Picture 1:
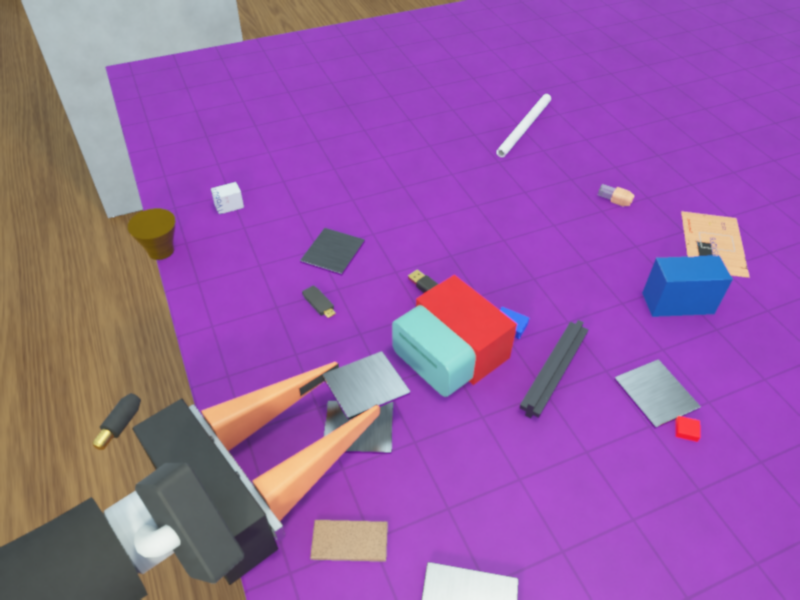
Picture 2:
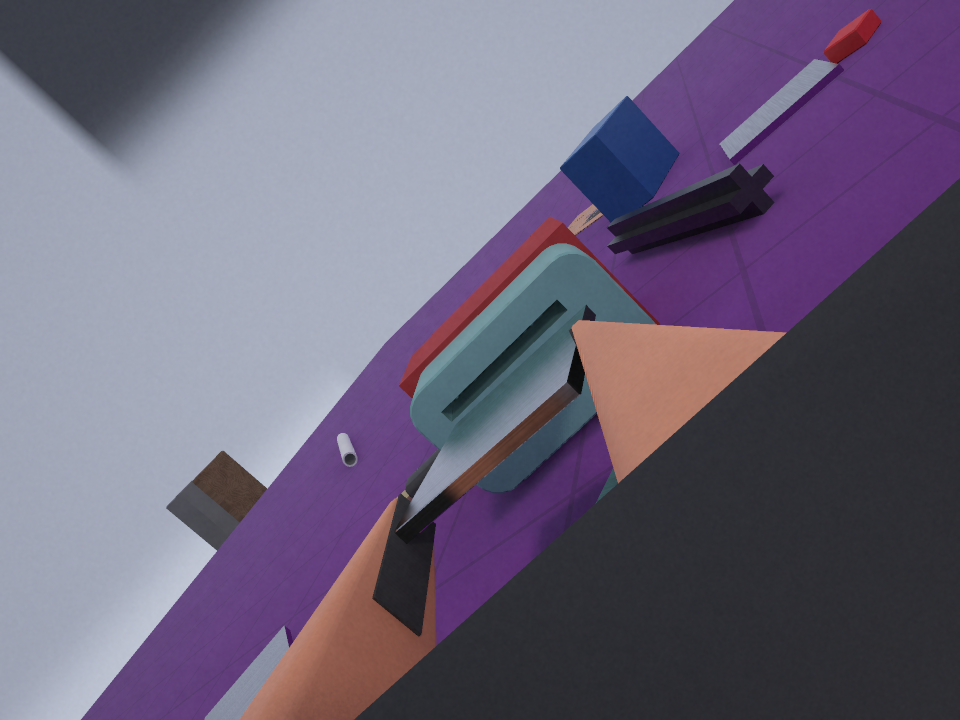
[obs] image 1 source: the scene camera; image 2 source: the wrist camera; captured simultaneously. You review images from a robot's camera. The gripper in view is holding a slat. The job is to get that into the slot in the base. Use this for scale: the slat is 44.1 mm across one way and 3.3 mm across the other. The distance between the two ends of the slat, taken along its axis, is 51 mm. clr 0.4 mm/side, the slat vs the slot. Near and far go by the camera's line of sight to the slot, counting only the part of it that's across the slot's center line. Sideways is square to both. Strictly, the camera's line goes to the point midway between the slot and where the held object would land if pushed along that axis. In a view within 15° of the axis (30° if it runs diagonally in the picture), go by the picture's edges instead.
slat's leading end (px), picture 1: (395, 372)
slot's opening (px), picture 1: (417, 349)
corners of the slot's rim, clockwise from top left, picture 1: (398, 331), (437, 365), (436, 369), (398, 334)
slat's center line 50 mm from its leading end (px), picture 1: (336, 396)
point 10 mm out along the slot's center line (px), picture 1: (407, 356)
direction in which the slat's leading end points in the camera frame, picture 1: [0.87, -0.30, 0.39]
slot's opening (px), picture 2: (503, 361)
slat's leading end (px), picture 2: (522, 371)
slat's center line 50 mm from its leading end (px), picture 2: (482, 465)
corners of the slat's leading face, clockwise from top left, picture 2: (456, 423), (586, 304), (596, 314), (465, 432)
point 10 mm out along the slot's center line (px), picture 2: (504, 370)
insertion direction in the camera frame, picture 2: [0.01, -0.24, 0.97]
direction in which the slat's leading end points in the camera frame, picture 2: [0.20, -0.32, 0.93]
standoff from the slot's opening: 27 mm
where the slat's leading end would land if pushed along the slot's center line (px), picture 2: (517, 346)
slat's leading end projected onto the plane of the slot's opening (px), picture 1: (422, 354)
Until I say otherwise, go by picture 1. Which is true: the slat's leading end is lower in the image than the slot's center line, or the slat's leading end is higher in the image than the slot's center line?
lower
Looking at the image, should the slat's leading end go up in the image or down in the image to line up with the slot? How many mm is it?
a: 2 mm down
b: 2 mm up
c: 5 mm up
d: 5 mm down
c
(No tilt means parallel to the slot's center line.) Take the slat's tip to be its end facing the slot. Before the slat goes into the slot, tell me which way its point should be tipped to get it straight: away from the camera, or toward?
Away
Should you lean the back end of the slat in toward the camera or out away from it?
toward
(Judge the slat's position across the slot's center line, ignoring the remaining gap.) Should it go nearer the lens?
No
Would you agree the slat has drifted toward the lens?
Yes
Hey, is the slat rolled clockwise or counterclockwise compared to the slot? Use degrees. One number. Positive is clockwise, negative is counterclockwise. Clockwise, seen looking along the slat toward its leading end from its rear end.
-1
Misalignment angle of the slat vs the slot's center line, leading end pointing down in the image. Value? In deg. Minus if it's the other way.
12
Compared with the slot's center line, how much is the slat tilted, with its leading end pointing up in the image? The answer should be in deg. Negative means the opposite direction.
-12
